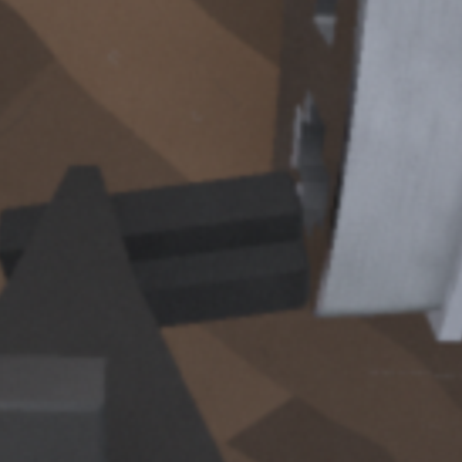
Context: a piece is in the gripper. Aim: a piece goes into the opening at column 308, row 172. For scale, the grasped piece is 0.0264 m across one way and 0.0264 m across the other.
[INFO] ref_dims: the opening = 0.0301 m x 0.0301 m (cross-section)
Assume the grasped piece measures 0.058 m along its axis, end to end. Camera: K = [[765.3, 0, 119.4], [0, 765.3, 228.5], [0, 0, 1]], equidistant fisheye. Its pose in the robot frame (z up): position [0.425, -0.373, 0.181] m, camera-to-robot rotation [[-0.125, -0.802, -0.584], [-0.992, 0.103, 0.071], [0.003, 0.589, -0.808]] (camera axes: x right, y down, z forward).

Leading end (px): [297, 237]
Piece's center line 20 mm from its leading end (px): [198, 251]
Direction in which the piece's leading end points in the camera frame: [0.99, -0.13, -0.08]
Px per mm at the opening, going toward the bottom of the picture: 4.6
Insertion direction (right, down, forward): [1.00, -0.03, -0.02]
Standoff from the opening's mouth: 5.9 mm
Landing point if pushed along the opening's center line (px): [326, 237]
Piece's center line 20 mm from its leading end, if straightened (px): [197, 240]

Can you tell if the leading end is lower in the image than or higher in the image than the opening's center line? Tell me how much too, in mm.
13.6 mm lower

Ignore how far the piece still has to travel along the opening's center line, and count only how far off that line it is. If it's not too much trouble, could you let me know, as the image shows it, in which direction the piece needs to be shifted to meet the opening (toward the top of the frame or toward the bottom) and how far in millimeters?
Toward the top of the frame, 13.6 mm

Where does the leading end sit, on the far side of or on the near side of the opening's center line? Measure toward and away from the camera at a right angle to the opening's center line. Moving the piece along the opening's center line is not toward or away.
Near side

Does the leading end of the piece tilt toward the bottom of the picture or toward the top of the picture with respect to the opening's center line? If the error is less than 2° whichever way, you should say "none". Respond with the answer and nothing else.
Up

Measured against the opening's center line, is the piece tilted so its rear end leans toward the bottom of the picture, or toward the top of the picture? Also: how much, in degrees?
6° down

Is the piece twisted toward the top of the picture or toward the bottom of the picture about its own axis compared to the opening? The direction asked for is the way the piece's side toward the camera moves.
Down

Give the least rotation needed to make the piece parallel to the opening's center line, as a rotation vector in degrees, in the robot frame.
[-1, 0, -7]

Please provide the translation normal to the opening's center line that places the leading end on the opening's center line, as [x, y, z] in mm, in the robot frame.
[3.2, -0.3, -19.2]

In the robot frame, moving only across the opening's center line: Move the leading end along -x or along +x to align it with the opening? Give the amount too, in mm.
3.2 mm +x

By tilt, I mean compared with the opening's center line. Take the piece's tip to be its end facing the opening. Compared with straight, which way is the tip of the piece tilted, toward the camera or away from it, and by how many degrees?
Toward the camera, 3°

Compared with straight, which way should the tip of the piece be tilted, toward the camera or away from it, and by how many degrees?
Away from the camera, 3°

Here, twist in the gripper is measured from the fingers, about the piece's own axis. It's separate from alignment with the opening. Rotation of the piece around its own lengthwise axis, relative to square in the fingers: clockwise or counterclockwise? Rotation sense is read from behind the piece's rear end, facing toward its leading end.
Clockwise
